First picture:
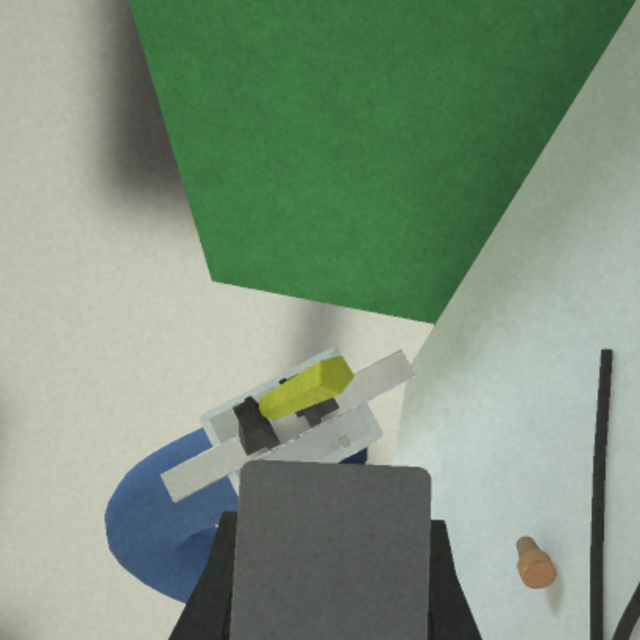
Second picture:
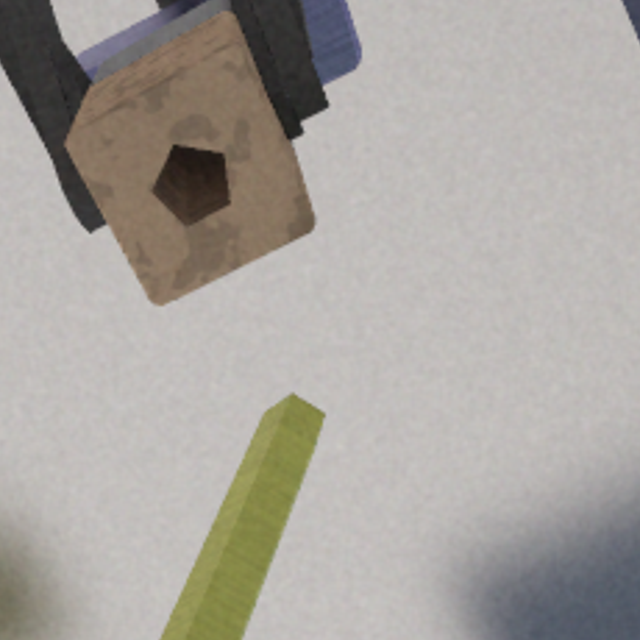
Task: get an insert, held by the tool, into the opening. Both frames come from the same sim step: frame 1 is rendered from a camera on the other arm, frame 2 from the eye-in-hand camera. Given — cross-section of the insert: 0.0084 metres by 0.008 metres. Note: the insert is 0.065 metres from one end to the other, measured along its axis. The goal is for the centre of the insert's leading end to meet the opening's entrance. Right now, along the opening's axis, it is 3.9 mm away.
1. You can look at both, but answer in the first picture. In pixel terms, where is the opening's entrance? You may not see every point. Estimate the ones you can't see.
(333, 529)
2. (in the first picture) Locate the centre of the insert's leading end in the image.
(336, 373)
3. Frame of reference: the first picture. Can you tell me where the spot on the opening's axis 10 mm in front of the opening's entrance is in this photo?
(333, 525)
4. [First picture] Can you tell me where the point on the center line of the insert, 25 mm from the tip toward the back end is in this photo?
(304, 389)
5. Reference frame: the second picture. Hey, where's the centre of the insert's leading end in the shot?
(296, 419)
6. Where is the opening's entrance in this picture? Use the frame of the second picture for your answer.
(193, 184)
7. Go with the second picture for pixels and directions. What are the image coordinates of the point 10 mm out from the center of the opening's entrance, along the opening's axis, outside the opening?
(192, 208)
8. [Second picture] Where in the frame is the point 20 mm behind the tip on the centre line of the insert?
(258, 510)
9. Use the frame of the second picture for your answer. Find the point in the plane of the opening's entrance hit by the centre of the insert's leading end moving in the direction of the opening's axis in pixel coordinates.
(294, 407)
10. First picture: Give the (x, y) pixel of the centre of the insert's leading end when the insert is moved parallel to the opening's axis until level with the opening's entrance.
(336, 370)
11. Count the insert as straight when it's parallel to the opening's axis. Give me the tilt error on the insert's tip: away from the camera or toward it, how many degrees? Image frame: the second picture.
Toward the camera, 6°
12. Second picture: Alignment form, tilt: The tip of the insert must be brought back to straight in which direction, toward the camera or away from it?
The tip must be brought back 6° away from the camera.
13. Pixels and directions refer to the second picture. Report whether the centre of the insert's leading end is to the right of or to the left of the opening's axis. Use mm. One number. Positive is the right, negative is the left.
+10.1
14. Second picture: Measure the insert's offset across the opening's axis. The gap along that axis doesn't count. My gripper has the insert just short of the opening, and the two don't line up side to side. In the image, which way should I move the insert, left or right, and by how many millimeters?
Left, 10.1 mm
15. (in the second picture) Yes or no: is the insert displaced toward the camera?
No
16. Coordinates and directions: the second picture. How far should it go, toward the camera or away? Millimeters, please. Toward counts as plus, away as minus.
+30.9 mm
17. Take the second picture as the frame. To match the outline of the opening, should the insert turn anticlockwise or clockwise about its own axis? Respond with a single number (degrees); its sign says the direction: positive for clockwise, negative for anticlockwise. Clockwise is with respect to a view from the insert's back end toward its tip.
-19
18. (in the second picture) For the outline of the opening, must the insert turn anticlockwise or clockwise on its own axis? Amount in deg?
anticlockwise, 19°
